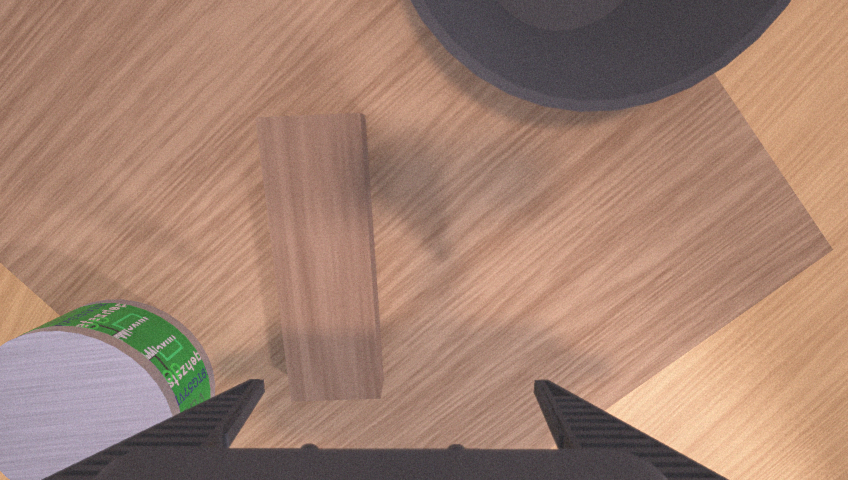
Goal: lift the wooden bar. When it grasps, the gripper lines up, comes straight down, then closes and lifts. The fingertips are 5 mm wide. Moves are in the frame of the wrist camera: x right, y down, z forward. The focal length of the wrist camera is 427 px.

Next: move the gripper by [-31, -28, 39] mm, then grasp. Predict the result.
It's held firmly, and lifts cleanly.

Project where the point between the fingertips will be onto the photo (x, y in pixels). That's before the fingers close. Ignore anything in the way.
[337, 296]

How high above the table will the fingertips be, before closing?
4 mm

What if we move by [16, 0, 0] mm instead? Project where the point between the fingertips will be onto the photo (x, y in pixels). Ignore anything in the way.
[442, 385]

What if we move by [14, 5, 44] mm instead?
[433, 364]

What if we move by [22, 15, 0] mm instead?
[457, 426]

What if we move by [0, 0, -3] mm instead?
[398, 388]

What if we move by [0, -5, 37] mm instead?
[403, 347]

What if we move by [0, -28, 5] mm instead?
[399, 307]
